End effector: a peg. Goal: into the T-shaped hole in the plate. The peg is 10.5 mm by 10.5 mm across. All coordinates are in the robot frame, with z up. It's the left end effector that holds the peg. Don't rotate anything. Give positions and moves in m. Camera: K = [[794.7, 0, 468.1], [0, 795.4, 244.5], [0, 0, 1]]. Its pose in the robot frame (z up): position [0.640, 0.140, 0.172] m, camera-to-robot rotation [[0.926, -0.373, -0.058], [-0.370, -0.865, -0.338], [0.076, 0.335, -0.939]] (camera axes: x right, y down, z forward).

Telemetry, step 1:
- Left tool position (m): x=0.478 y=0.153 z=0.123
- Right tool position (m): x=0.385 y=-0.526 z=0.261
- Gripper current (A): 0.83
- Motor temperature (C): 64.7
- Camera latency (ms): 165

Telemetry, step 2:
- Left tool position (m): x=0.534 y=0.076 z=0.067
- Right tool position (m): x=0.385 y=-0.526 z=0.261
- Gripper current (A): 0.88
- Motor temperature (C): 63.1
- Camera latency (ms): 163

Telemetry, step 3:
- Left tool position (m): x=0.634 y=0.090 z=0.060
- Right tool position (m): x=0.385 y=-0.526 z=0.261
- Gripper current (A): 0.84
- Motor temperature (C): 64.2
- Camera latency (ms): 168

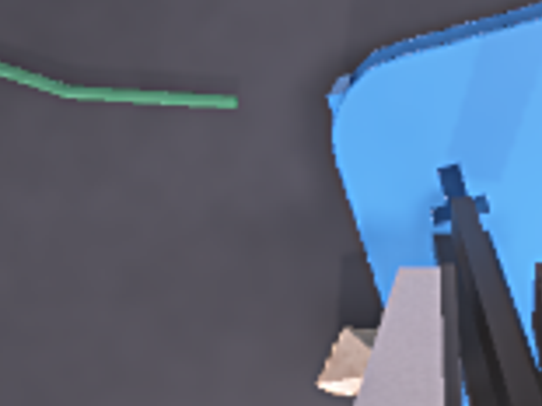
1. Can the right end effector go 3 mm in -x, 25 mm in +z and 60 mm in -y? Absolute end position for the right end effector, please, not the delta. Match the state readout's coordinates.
x=0.382 y=-0.586 z=0.286
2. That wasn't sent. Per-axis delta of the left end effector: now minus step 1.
x=0.156 y=-0.063 z=-0.063
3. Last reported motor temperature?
64.2 C
